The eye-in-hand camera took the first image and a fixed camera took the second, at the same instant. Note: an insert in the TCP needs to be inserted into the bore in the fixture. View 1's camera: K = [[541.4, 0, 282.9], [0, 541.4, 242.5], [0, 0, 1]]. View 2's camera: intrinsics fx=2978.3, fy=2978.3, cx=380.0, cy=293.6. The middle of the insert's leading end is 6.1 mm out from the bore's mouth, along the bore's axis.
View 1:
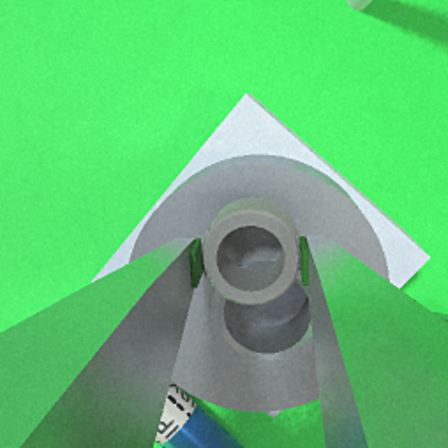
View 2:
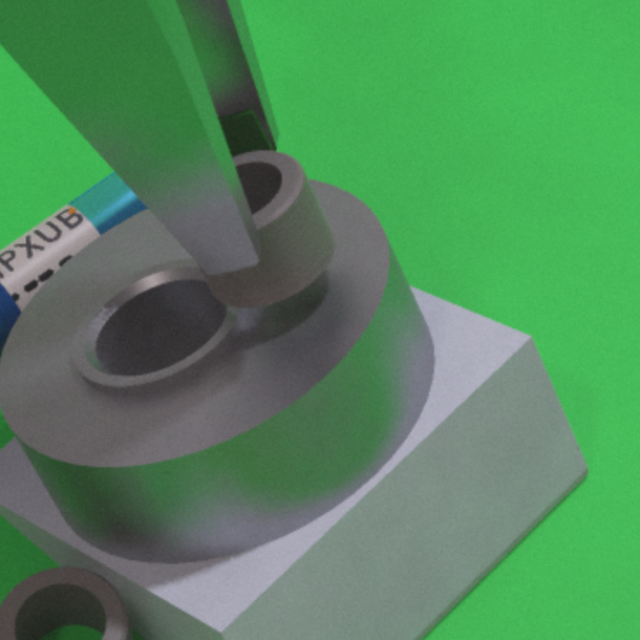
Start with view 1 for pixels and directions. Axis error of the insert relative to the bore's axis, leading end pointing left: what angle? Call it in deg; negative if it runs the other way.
0
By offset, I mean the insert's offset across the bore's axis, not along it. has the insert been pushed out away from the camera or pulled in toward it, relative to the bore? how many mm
pulled in toward the camera, 30.0 mm
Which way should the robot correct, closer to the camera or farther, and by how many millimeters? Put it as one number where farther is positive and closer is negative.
+30.0 mm
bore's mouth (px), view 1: (267, 316)
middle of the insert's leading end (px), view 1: (253, 241)
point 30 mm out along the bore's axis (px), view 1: (266, 353)
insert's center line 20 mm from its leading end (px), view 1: (250, 258)
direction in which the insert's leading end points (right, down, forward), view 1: [-0.02, -0.27, 0.96]
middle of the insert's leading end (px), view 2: (272, 261)
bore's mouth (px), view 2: (157, 320)
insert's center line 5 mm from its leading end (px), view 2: (264, 245)
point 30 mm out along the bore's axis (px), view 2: (106, 224)
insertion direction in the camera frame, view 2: [0.34, 0.73, 0.59]
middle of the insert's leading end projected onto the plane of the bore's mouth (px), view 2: (281, 281)
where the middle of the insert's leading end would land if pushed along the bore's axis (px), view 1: (254, 236)
